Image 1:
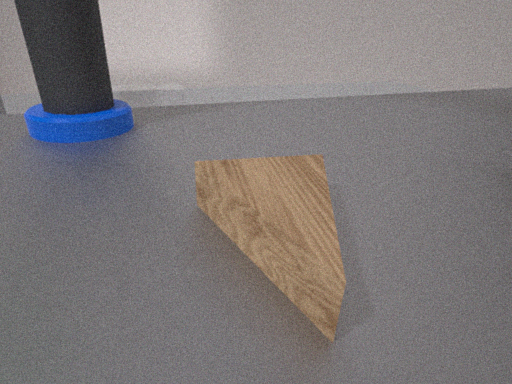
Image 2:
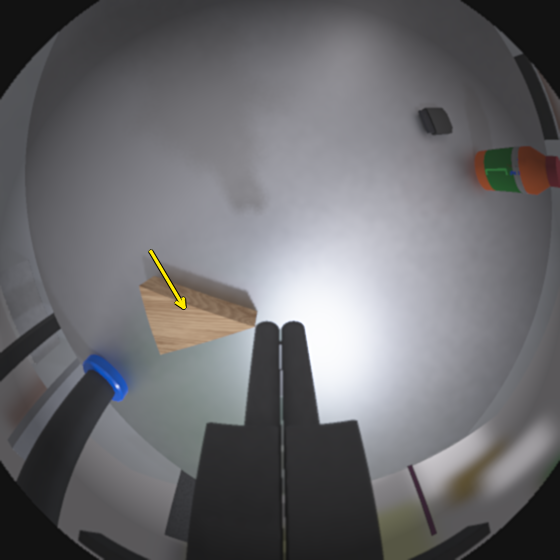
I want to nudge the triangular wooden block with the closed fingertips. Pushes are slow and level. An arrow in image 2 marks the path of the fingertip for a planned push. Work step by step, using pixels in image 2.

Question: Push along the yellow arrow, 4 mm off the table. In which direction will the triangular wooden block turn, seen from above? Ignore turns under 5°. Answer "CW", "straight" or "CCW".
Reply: Center of mass: (185, 317)
Path: (150, 251) to (183, 307)
Looking along the push, its line passes 1 mm right of the center of mass.
The fingertip meets that side 45° from head-on, so it slides along it, and the force ends up right of the center of mass.
That turns it counterclockwise.
Answer: CCW
